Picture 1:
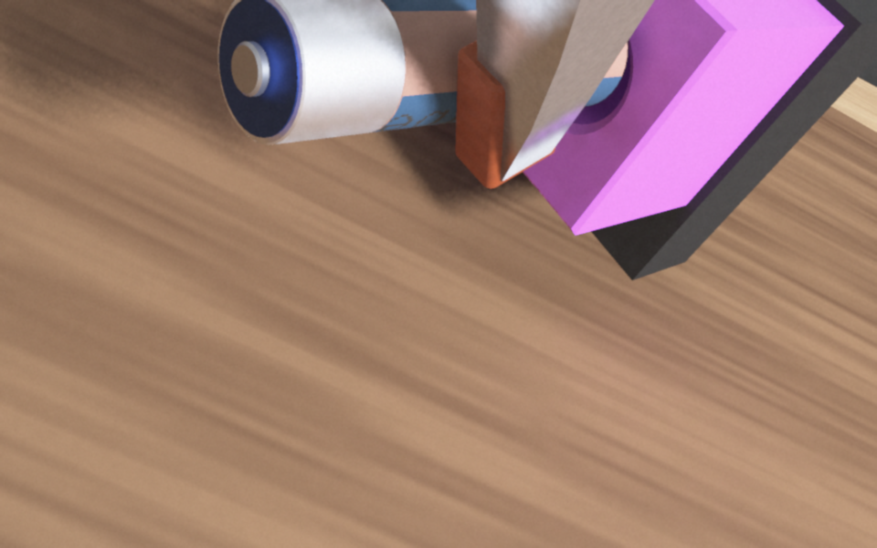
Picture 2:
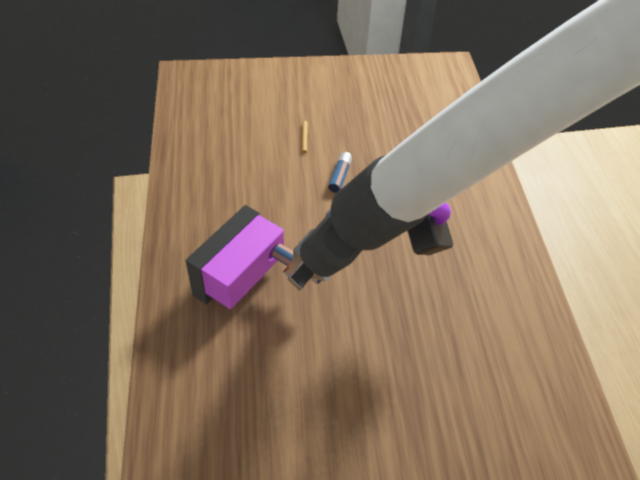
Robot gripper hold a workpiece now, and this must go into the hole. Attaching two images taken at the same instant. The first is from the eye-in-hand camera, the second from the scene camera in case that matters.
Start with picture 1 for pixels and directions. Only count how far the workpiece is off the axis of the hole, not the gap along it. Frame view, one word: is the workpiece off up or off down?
up
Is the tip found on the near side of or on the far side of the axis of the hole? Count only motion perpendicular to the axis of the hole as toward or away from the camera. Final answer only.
near side
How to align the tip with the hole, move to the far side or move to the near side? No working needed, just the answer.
far side
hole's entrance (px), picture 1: (576, 66)
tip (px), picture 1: (582, 50)
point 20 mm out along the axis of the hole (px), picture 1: (472, 74)
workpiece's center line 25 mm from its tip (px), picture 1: (445, 58)
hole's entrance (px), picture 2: (274, 252)
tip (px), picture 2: (276, 250)
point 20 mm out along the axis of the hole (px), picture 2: (292, 262)
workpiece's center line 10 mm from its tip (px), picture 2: (285, 255)
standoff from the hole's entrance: 2 mm
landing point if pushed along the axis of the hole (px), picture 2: (274, 249)
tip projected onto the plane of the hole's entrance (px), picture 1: (592, 49)
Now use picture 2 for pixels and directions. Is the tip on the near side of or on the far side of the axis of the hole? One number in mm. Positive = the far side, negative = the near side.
-3
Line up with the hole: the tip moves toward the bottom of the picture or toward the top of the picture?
down
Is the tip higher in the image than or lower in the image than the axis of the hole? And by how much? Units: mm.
2 mm higher
